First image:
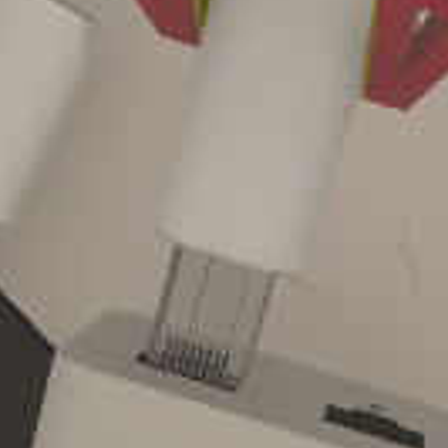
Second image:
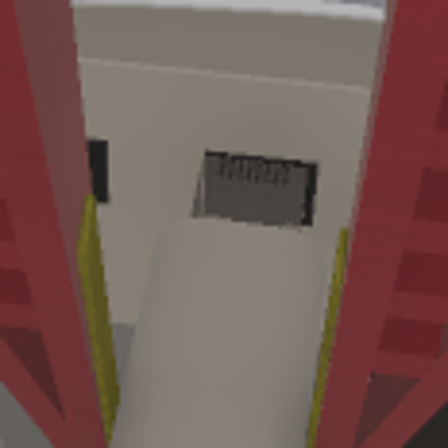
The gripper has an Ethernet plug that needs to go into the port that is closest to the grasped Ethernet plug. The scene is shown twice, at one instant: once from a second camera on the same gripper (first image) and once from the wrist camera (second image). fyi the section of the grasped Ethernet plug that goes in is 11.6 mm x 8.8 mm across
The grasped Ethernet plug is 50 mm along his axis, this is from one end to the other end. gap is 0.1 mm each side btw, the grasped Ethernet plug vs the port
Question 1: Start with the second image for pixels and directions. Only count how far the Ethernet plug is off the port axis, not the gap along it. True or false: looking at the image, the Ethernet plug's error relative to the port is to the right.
False

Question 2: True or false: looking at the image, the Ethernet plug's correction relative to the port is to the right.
True

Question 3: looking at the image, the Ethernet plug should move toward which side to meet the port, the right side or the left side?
the right side
